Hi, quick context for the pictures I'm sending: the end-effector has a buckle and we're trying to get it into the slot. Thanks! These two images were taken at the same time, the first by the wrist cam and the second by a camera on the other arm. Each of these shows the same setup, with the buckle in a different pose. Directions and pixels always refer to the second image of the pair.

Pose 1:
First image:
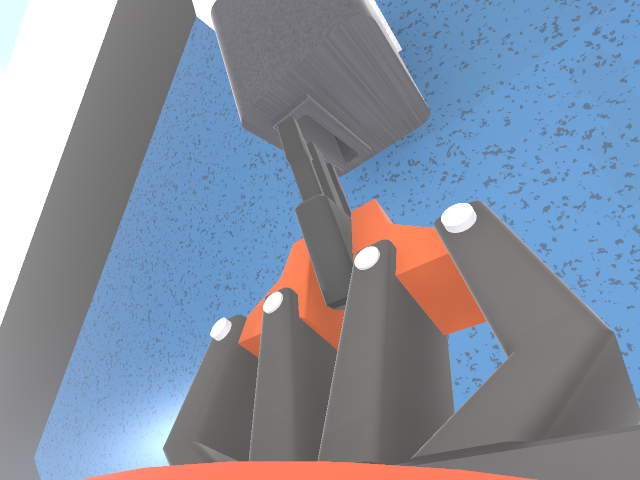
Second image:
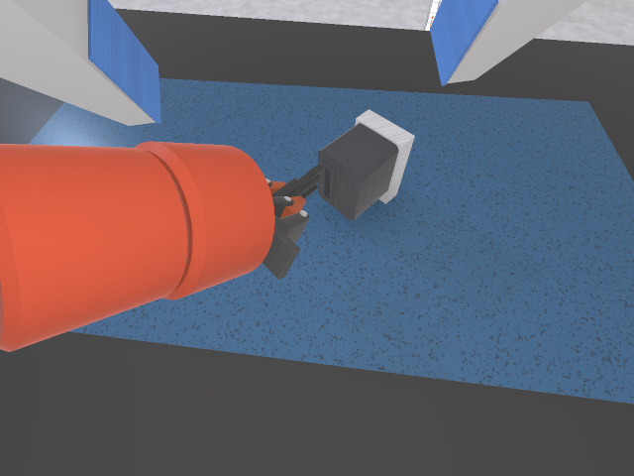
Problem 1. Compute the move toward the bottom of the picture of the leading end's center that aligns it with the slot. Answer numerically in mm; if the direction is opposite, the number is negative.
+8.6

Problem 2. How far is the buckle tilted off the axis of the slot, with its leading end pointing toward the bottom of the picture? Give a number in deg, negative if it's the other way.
-1

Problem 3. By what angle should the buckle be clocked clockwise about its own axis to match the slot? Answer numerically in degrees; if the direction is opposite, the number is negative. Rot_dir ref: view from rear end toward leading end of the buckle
-12

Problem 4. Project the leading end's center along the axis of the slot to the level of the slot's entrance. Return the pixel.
[328, 169]

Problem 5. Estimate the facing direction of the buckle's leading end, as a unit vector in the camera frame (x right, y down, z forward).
[0.72, -0.59, 0.37]

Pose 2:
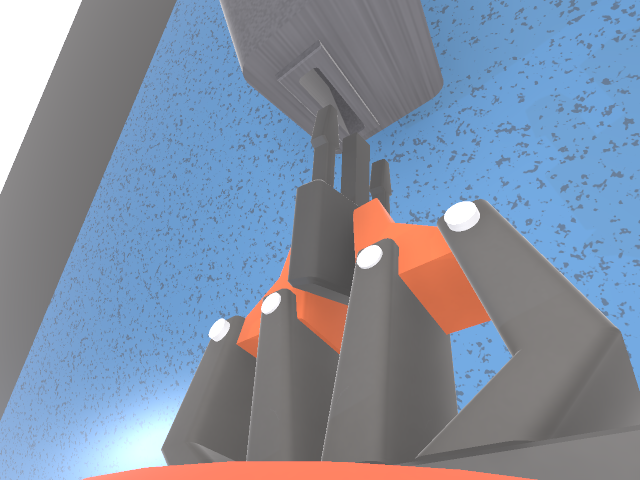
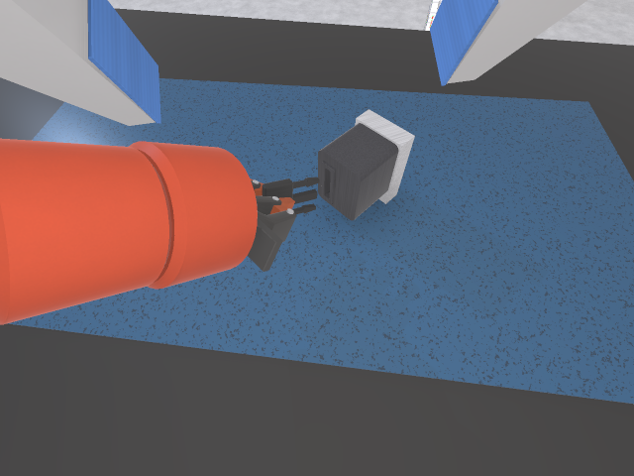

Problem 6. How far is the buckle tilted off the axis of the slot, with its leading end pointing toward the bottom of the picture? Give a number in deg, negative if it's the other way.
+21

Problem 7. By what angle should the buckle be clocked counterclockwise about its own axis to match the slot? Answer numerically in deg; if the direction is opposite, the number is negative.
-8

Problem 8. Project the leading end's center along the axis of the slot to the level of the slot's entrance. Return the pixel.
[328, 184]

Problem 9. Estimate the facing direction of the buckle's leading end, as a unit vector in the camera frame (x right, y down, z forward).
[0.88, -0.24, 0.40]
